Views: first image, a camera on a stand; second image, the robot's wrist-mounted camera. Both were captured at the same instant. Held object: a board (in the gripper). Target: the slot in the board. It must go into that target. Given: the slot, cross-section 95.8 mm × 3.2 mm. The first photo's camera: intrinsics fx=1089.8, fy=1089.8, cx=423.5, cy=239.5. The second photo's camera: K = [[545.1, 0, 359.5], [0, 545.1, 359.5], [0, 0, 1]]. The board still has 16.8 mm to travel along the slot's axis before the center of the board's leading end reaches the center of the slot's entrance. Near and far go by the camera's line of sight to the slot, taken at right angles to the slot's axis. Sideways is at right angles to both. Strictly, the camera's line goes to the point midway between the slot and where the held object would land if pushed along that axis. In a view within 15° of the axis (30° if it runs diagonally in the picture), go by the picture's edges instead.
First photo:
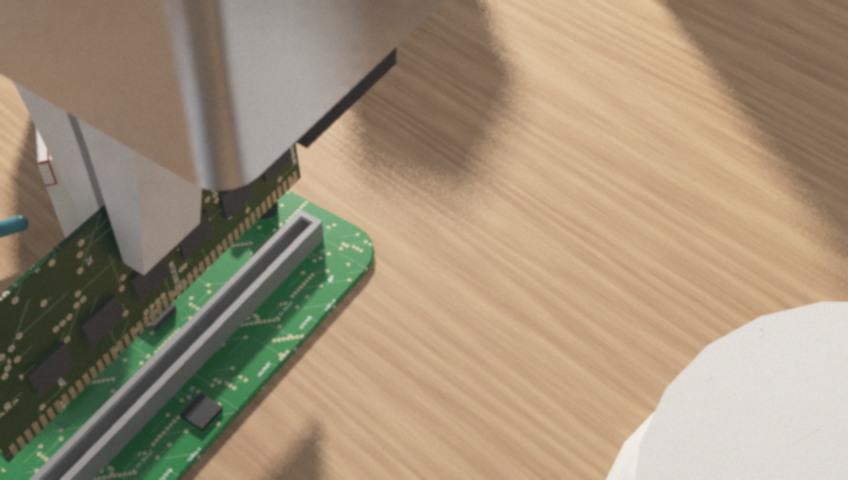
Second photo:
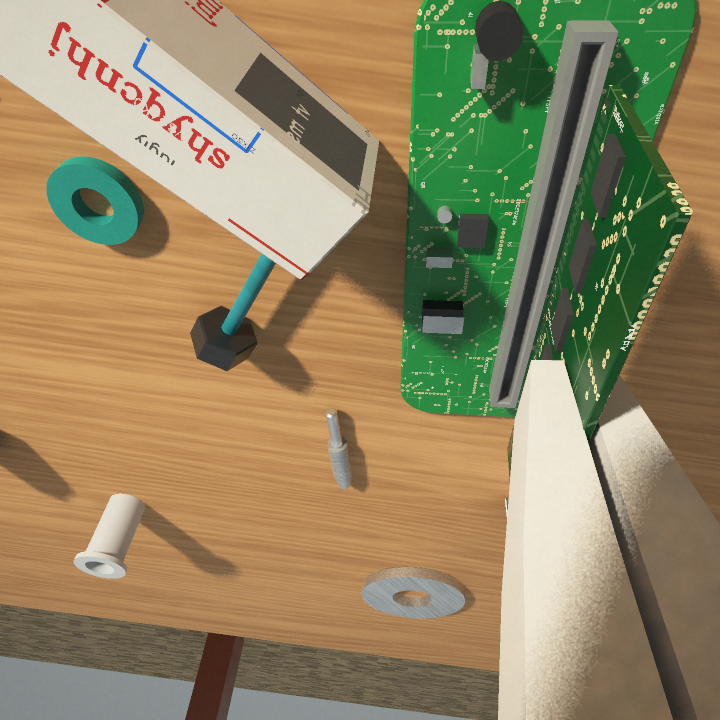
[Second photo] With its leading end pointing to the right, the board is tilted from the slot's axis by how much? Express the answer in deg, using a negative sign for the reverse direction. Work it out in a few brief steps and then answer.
Leading end at (547, 318)
10 mm back along its center line: (552, 350)
If it were straight, that would be at (554, 350)
The difference has a component of 1.9 px to the left
At about 5.26 px/mm, that's 1.9 / 5.26 = 0.4 mm
Its rear end leans asin(0.4 / 10) = 2° that way, so its leading end points to the right
Answer: 2
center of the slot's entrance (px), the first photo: (180, 347)
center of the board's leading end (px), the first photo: (167, 304)
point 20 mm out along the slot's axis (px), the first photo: (165, 295)
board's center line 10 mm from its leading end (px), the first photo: (158, 275)
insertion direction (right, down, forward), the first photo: [-0.01, 0.64, 0.77]
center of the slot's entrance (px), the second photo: (536, 271)
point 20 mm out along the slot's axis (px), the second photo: (549, 328)
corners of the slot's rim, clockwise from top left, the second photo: (582, 50), (601, 50), (510, 401), (499, 400)
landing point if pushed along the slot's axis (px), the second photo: (536, 271)
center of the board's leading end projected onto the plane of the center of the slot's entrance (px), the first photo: (180, 347)
